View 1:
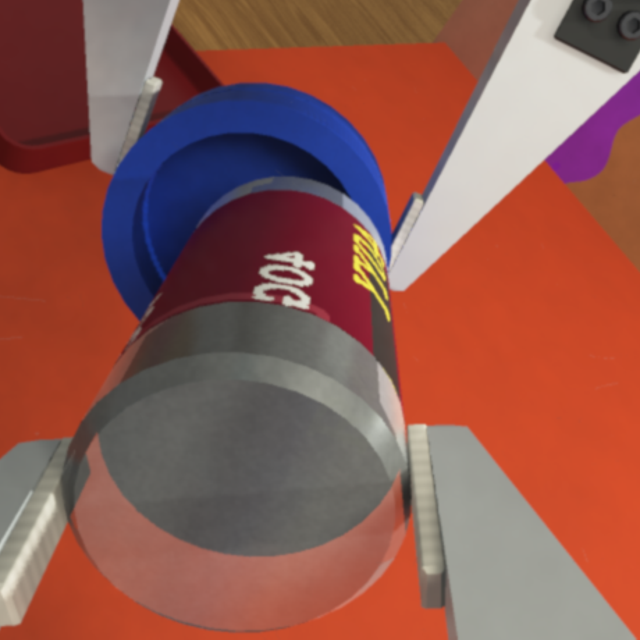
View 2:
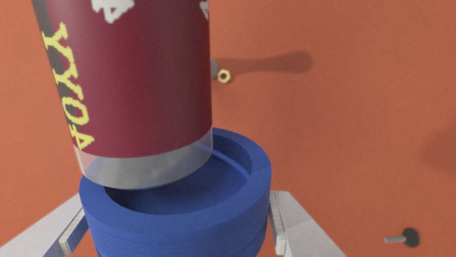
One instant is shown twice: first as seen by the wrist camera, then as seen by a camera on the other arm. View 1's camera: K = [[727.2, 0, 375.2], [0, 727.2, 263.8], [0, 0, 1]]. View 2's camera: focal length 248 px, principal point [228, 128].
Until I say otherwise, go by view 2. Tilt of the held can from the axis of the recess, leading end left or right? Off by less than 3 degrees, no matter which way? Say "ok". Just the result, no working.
ok
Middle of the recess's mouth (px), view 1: [248, 245]
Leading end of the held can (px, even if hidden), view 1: [288, 268]
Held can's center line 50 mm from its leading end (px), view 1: [259, 409]
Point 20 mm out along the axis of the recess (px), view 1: [233, 286]
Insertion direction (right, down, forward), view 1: [-0.03, -0.38, 0.92]
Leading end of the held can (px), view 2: [151, 154]
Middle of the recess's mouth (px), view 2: [180, 162]
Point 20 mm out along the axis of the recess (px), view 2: [175, 104]
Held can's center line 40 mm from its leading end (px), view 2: [131, 17]
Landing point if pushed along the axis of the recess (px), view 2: [152, 162]
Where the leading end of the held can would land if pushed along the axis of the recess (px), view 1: [290, 262]
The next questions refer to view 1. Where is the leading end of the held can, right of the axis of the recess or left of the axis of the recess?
Right
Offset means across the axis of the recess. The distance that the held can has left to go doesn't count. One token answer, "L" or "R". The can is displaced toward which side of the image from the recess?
R
